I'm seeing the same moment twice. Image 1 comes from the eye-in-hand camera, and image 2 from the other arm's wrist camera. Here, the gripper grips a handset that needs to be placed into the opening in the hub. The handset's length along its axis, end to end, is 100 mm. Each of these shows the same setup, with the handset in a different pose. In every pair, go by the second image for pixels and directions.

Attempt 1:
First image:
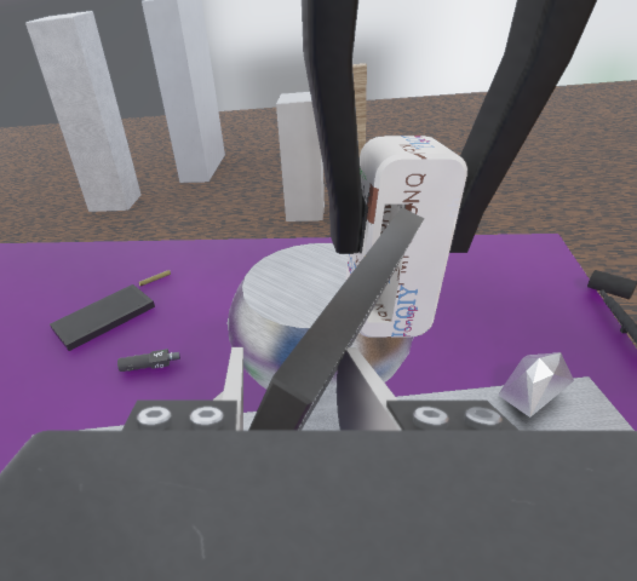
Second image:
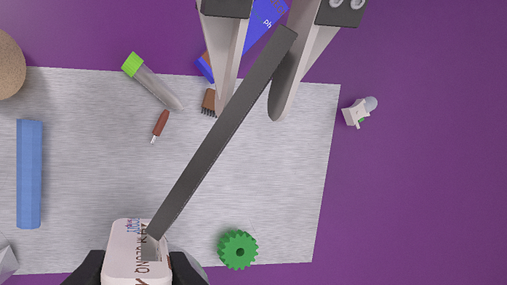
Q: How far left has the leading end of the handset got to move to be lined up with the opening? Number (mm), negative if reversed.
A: 6.0

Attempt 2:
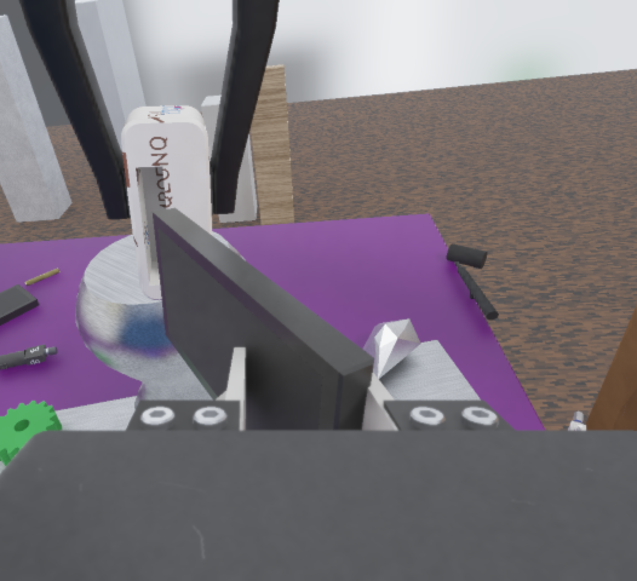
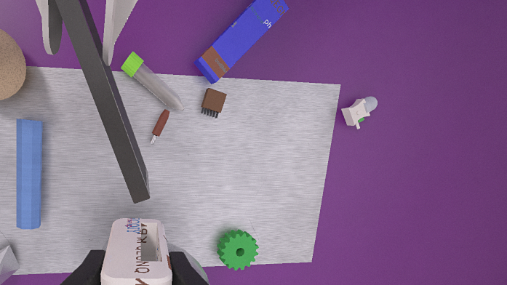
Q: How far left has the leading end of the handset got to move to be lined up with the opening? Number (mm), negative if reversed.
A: -5.4

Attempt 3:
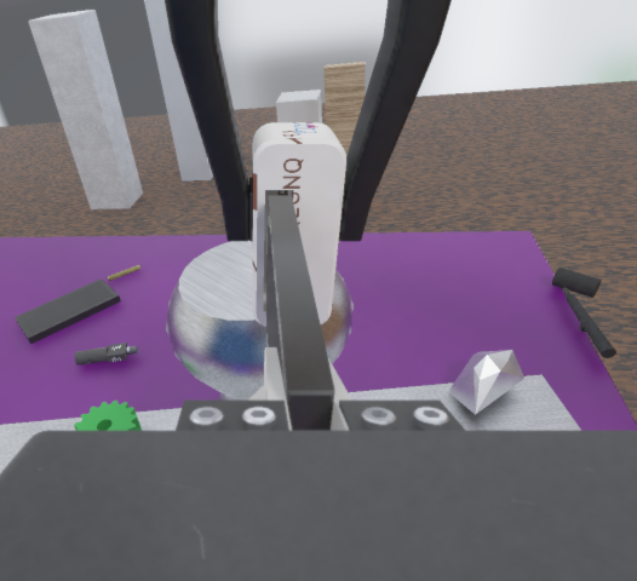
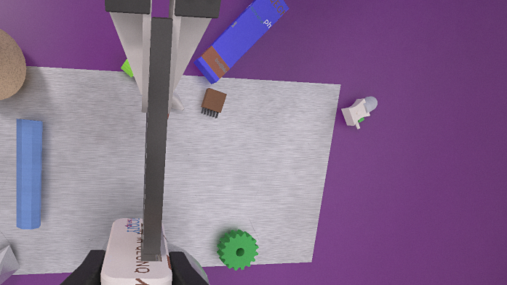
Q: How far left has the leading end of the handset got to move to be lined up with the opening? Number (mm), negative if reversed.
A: 0.0
